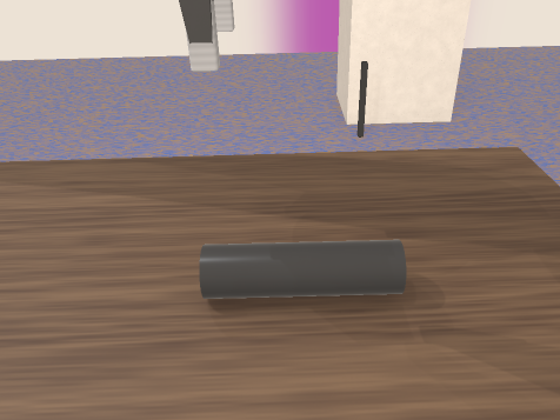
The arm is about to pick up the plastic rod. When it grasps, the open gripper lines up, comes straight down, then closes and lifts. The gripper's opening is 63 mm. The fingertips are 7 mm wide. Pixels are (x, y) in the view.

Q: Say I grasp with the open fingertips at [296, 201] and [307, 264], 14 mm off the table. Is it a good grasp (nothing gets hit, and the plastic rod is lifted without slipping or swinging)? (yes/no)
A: no
